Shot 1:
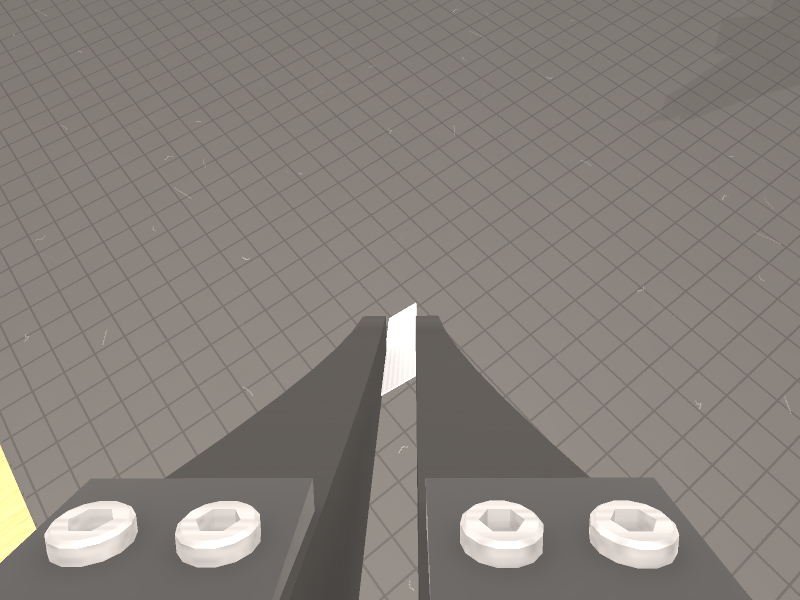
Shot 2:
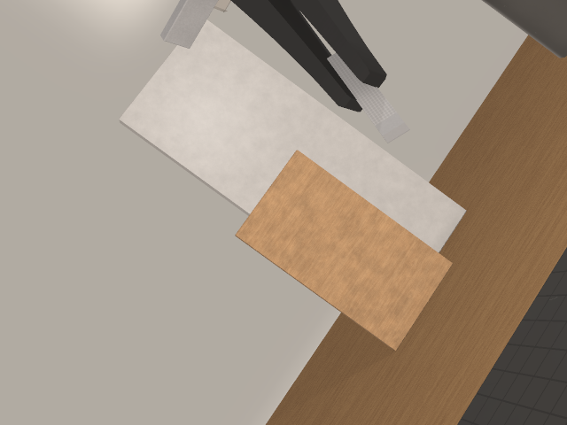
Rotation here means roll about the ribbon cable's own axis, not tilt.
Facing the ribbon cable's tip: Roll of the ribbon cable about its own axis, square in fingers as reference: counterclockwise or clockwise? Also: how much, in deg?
31 degrees clockwise

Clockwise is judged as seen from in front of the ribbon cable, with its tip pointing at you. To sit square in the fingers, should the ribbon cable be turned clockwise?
no
